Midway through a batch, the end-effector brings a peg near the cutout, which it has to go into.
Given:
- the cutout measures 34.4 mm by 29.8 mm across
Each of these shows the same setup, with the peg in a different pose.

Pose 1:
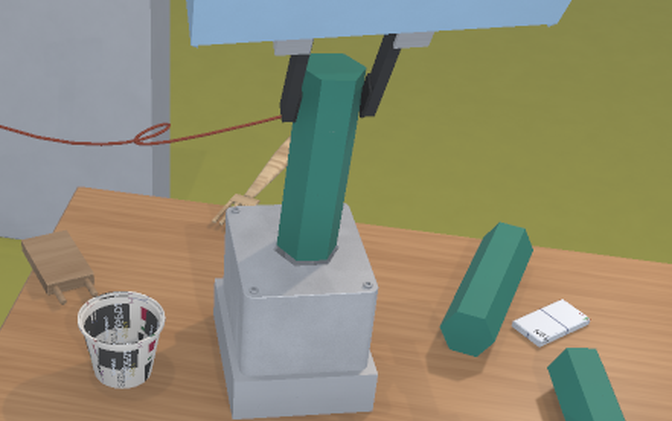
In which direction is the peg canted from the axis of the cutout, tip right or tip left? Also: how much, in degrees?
Left, 3 deg
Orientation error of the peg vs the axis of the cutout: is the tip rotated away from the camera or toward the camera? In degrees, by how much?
Toward, 1 deg
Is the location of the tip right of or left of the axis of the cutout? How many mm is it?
0.0 mm
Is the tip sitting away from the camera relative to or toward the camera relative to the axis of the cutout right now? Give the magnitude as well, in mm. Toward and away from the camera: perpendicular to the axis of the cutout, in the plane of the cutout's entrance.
Away, 0.2 mm
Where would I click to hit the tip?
(306, 245)
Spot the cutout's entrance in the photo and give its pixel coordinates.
(306, 248)
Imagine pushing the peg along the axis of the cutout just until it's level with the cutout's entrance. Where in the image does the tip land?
(306, 248)
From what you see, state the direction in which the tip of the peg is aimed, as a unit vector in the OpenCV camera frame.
[-0.08, 0.76, 0.64]
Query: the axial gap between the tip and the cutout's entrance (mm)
2.0 mm

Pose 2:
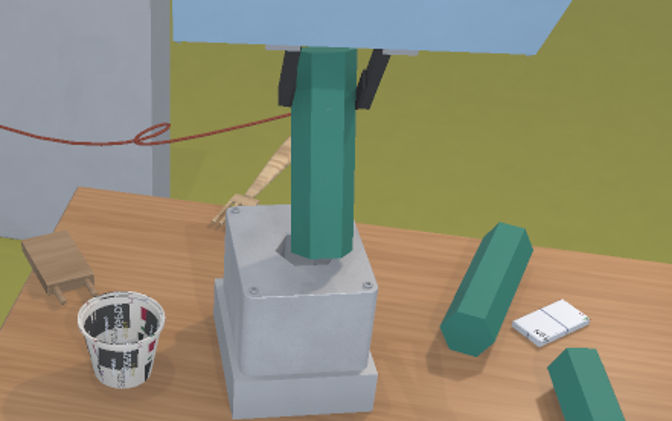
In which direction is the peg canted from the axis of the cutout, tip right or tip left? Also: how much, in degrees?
Right, 5 deg
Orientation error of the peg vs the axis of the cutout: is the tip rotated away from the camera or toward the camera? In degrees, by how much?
Toward, 19 deg
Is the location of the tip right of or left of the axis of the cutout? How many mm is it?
Right, 8.5 mm
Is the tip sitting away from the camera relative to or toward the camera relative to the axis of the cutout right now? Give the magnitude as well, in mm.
Toward, 10.3 mm
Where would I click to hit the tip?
(321, 251)
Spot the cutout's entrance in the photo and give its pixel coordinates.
(306, 248)
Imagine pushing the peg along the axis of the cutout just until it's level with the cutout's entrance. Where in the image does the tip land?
(320, 260)
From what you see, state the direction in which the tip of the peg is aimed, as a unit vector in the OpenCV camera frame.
[0.02, 0.93, 0.36]
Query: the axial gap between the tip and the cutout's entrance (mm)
6.0 mm

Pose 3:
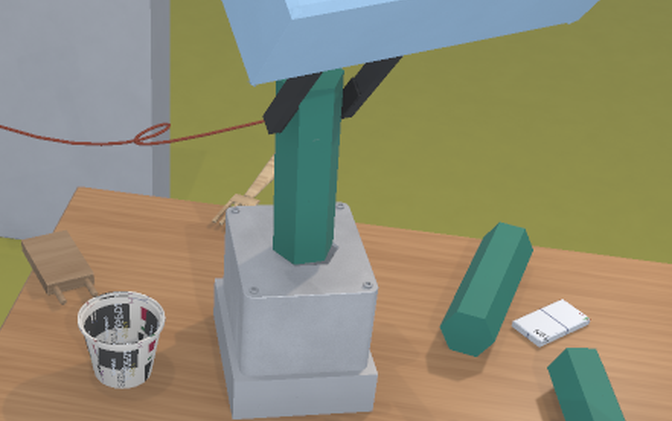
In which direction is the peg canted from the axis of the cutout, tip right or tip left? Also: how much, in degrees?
Right, 2 deg
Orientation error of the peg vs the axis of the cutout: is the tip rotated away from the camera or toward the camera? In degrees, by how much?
Away, 5 deg
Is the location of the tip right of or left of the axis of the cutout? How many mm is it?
Left, 1.9 mm
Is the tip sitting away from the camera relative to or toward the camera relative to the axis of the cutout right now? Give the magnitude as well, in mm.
Toward, 5.7 mm
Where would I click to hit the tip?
(303, 245)
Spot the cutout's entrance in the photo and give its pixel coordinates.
(306, 248)
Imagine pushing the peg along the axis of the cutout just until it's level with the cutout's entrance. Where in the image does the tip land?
(302, 253)
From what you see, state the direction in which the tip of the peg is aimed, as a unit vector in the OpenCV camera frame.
[0.02, 0.71, 0.71]
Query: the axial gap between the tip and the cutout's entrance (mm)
5.3 mm

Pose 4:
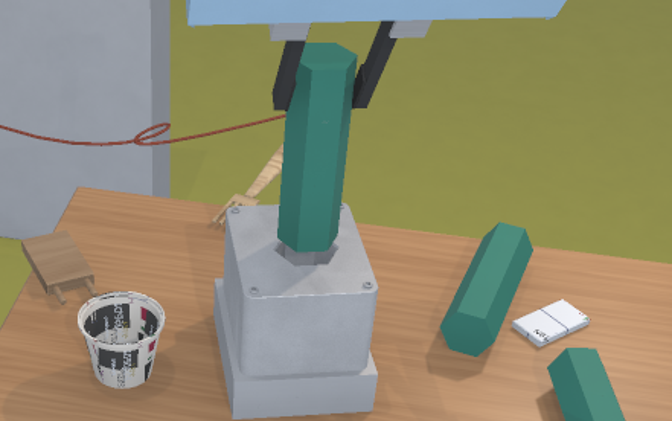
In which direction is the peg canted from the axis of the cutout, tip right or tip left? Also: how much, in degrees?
0 deg
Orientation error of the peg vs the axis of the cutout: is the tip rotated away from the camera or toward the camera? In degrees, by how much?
0 deg
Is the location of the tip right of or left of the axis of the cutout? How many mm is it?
0.0 mm
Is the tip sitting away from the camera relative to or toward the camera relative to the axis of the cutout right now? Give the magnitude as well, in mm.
0.0 mm
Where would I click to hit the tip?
(307, 236)
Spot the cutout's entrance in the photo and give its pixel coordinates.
(306, 248)
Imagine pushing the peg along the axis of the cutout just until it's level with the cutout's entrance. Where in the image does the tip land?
(306, 248)
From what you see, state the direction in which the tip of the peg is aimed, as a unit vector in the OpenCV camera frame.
[-0.03, 0.76, 0.65]
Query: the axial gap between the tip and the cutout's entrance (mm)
7.8 mm

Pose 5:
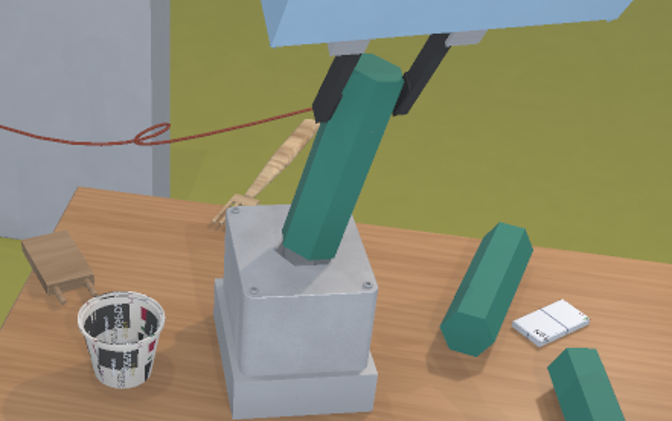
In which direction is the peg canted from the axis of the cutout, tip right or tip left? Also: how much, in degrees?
Left, 14 deg
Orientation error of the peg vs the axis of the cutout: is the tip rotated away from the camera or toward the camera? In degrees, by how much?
Toward, 4 deg
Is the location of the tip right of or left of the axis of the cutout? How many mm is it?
Right, 0.6 mm
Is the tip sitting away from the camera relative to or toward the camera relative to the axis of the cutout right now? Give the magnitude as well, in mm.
Toward, 2.9 mm
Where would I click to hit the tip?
(307, 244)
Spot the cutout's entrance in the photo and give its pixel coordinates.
(306, 248)
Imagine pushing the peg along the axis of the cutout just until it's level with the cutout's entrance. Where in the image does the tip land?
(307, 251)
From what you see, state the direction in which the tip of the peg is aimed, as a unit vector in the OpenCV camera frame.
[-0.27, 0.76, 0.59]
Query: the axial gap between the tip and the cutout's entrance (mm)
4.9 mm

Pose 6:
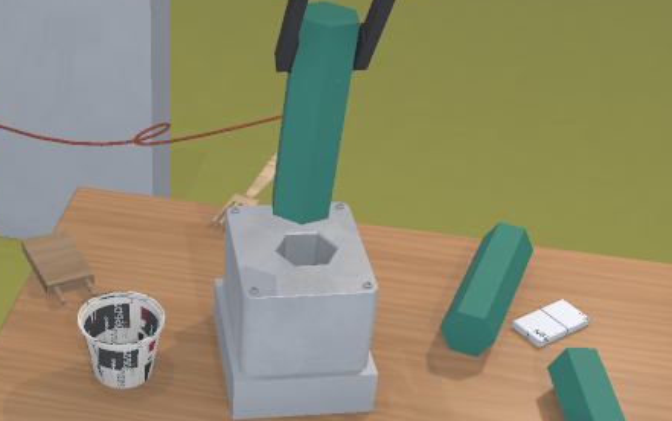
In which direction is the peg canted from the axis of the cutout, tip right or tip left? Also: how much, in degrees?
Left, 3 deg
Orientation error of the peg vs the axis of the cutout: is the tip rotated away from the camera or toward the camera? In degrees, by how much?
Toward, 4 deg
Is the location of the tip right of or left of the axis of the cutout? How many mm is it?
Left, 5.4 mm
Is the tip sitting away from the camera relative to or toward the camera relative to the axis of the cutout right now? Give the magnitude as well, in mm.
Toward, 7.4 mm
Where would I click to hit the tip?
(299, 208)
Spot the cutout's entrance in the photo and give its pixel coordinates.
(306, 248)
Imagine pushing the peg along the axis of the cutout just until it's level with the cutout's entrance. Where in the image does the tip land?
(295, 255)
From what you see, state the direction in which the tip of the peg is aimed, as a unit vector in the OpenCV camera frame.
[-0.09, 0.80, 0.60]
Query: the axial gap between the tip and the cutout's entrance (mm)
29.8 mm

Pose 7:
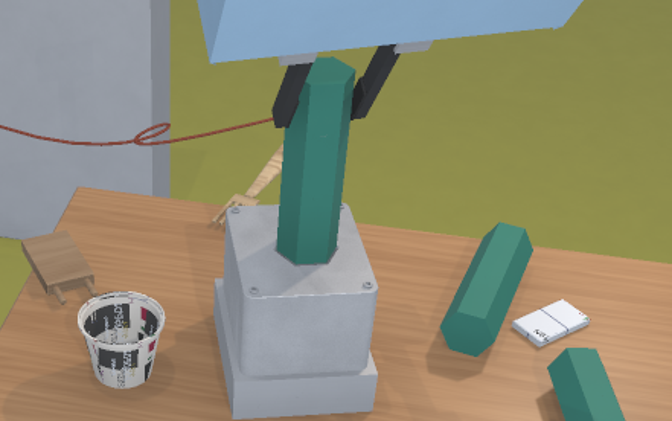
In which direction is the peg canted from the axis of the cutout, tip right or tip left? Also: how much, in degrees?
0 deg
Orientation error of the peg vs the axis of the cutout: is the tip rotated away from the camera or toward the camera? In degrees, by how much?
0 deg
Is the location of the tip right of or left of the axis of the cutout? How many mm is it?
0.0 mm
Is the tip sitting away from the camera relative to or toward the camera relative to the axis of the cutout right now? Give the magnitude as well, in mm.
Toward, 0.1 mm
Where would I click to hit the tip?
(306, 248)
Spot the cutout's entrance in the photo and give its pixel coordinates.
(306, 248)
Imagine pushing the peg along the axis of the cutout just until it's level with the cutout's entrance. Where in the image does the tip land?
(306, 248)
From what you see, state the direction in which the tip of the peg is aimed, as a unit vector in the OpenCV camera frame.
[-0.03, 0.76, 0.65]
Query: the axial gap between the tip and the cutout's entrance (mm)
0.2 mm
